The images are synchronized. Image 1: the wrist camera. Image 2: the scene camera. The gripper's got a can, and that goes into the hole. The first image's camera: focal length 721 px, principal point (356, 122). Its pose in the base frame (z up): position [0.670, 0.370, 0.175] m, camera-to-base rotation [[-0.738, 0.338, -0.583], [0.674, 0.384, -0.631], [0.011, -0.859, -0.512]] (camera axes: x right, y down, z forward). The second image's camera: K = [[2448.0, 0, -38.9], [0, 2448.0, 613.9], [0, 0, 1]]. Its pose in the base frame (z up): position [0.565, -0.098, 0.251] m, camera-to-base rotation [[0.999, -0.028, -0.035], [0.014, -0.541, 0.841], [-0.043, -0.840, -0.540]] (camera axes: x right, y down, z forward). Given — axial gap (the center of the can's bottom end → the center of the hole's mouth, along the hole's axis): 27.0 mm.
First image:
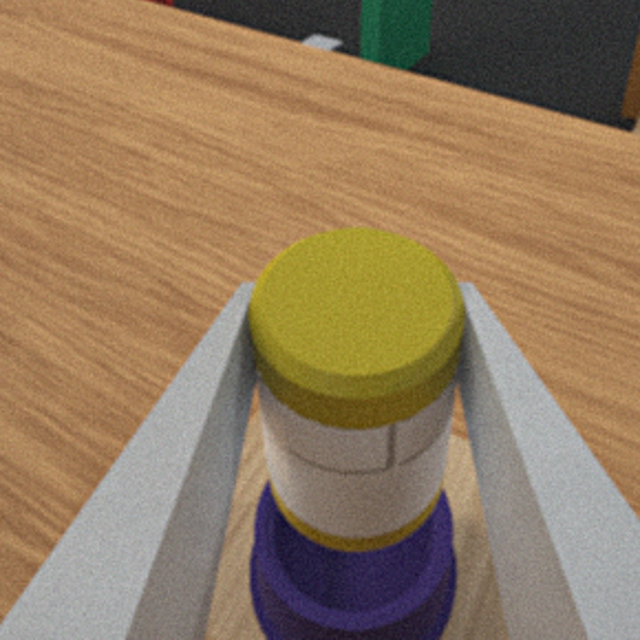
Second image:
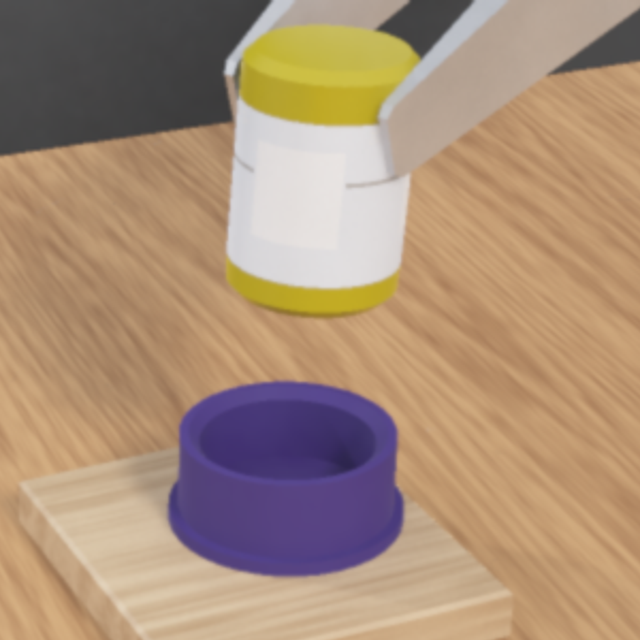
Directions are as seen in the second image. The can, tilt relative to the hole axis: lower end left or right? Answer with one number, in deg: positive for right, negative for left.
-3
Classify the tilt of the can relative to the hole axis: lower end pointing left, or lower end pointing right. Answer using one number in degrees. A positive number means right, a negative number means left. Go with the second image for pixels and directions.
-3
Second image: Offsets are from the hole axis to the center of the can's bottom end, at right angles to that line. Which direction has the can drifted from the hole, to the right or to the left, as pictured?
It has drifted to the right.
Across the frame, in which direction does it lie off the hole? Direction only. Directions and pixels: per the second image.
right
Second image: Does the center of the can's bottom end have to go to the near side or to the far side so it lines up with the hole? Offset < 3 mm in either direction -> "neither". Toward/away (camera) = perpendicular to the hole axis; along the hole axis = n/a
near side
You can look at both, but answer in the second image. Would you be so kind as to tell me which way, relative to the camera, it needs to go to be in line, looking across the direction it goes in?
Toward the camera
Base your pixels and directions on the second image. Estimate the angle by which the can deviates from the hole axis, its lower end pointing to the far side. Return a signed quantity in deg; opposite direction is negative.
-3
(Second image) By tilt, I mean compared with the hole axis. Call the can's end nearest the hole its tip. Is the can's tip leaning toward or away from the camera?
It's leaning toward the camera.
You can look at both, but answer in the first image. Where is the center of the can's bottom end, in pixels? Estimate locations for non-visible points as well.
(356, 464)
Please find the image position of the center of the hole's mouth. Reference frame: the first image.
(353, 519)
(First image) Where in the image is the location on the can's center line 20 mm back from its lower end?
(356, 398)
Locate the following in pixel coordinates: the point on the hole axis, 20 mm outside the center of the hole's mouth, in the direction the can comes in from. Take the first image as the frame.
(354, 458)
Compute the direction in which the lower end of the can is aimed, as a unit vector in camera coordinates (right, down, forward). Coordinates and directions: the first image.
[0.00, 0.82, 0.58]
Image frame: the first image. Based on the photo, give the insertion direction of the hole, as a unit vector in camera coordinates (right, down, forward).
[-0.01, 0.86, 0.51]
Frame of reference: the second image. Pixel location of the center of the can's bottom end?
(310, 289)
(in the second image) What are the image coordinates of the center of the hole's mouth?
(287, 431)
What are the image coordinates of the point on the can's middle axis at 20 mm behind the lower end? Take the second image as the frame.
(320, 185)
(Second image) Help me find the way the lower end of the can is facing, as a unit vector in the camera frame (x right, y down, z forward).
[-0.02, 0.87, 0.50]
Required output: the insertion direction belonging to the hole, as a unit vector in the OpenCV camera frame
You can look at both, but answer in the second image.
[0.04, 0.84, 0.54]
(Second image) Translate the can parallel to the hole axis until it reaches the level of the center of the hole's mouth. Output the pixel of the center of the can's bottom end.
(305, 419)
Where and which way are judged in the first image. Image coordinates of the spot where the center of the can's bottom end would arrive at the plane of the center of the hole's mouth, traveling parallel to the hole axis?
(355, 548)
